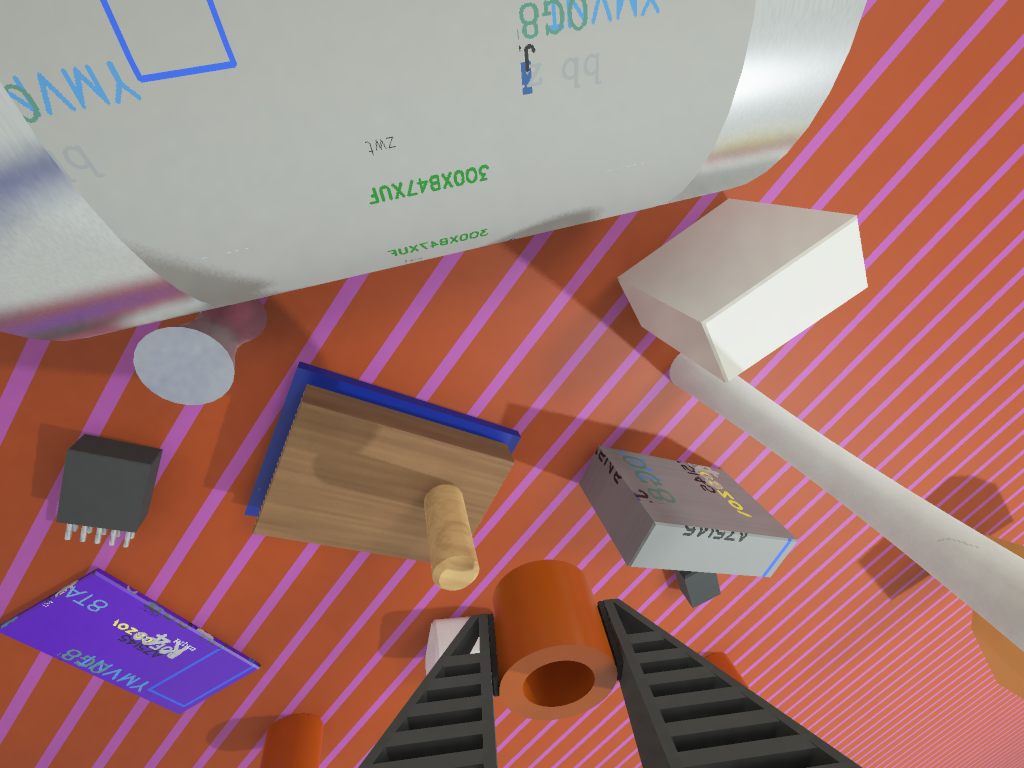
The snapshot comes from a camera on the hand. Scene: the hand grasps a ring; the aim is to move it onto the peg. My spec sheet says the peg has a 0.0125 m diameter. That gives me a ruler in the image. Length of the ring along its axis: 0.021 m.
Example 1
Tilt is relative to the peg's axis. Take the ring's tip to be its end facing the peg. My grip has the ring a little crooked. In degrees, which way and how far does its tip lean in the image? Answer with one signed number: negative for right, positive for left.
-7.7°

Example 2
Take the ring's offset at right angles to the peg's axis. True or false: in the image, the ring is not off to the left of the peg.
True

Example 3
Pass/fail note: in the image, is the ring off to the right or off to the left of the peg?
Off to the right

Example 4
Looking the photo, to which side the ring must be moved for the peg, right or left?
Left

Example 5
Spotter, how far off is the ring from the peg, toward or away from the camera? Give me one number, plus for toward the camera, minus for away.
+2 mm

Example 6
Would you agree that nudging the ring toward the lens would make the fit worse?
Yes

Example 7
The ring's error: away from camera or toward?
Toward the camera.

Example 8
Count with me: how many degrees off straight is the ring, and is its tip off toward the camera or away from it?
3.4 degrees, away from the camera.

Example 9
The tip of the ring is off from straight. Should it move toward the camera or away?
toward
